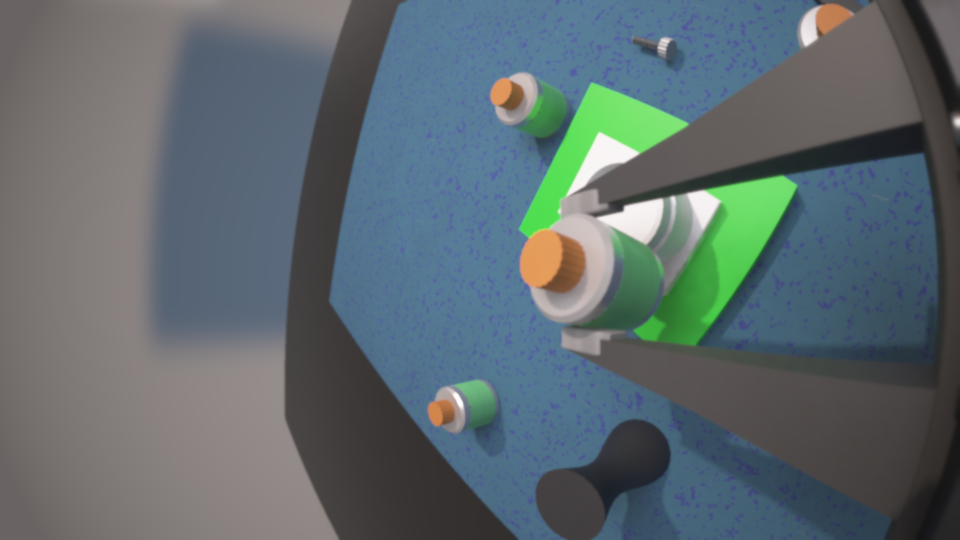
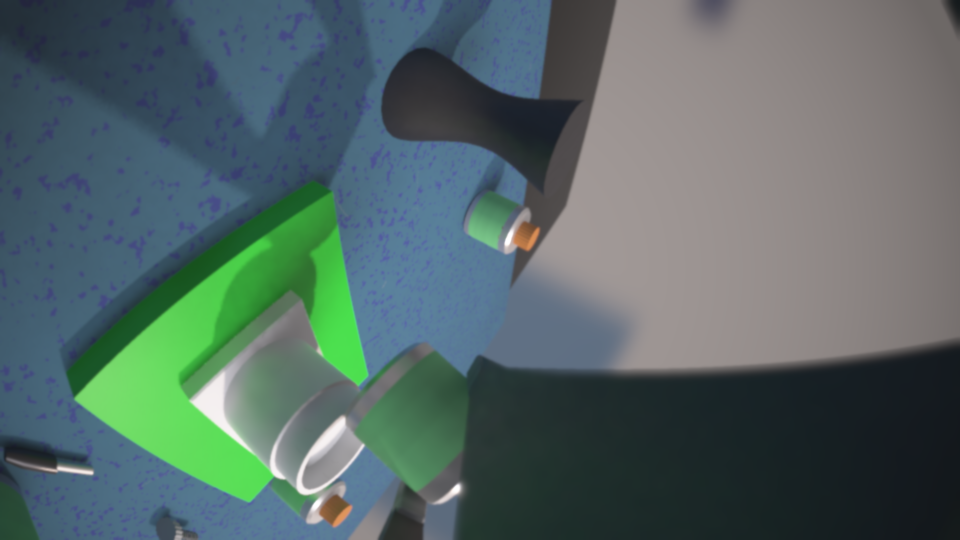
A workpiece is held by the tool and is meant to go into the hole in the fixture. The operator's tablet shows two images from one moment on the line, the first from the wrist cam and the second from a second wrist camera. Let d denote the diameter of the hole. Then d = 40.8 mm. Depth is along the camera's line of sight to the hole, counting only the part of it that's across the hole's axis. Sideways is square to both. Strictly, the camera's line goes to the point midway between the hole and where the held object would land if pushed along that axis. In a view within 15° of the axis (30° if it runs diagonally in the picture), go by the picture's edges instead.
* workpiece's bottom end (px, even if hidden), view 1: [625, 286]
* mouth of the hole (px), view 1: [616, 206]
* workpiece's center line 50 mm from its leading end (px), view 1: [544, 259]
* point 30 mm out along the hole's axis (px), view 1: [580, 194]
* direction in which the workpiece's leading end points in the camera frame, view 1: [0.81, 0.21, 0.55]
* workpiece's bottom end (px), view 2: [383, 381]
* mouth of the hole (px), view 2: [339, 450]
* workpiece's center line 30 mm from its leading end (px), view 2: [450, 443]
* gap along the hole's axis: 0.42 cm
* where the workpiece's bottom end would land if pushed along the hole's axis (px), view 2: [373, 373]
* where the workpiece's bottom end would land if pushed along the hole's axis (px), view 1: [630, 286]

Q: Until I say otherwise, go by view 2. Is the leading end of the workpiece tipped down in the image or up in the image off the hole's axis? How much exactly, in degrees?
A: up, 7 degrees

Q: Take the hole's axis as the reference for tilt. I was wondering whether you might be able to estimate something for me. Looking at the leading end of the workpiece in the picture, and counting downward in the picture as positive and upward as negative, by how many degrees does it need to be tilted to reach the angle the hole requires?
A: +7°

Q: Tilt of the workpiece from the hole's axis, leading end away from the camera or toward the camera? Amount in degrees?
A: toward, 11 degrees

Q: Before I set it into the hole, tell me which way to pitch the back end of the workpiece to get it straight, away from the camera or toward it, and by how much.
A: Toward the camera by 11°
